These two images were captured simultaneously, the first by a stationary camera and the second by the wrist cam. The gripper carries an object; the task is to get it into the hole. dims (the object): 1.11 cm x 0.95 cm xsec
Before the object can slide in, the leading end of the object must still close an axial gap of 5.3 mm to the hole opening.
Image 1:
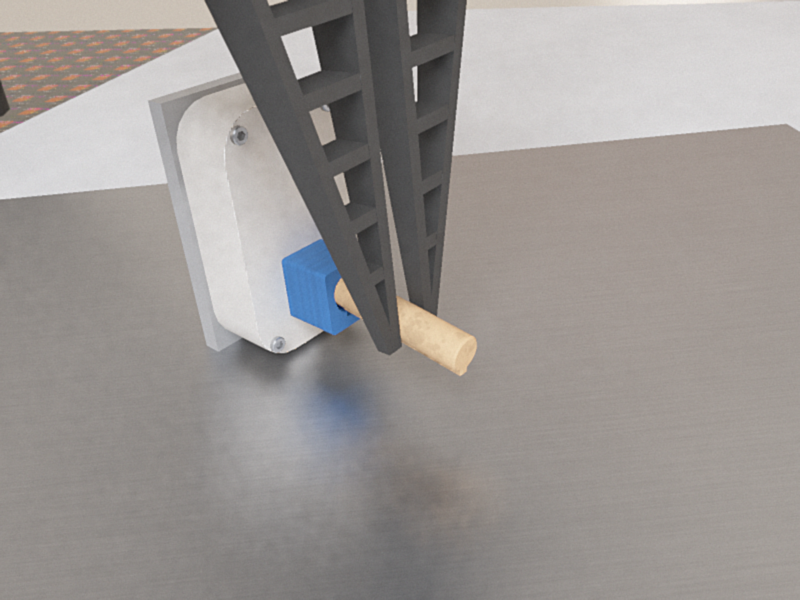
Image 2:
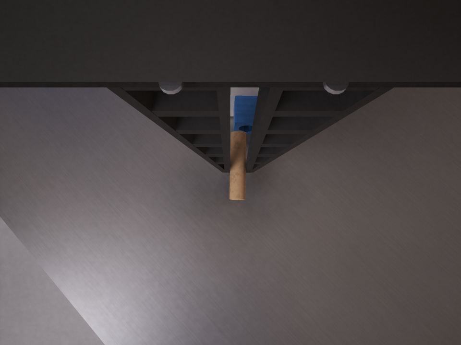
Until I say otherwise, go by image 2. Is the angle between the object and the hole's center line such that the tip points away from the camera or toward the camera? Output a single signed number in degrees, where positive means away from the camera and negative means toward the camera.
-8
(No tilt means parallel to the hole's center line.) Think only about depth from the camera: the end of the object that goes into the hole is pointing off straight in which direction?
Toward the camera
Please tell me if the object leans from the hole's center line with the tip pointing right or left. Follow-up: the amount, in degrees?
Right, 1°
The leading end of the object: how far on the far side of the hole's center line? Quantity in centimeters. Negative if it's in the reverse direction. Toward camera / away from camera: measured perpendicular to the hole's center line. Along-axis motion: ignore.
-0.71
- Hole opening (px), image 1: (349,294)
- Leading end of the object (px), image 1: (345,287)
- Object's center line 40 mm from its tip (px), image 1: (463,353)
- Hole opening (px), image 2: (246,128)
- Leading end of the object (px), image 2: (238,132)
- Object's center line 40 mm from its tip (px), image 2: (237,198)
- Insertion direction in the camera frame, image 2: [0.01, -0.98, 0.22]
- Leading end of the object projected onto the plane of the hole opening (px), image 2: (238,124)
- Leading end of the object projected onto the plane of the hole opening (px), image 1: (332,282)
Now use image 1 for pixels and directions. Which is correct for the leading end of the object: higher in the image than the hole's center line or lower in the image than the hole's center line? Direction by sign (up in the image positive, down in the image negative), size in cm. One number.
0.13
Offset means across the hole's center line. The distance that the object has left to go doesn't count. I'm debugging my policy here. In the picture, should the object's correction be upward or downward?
Downward
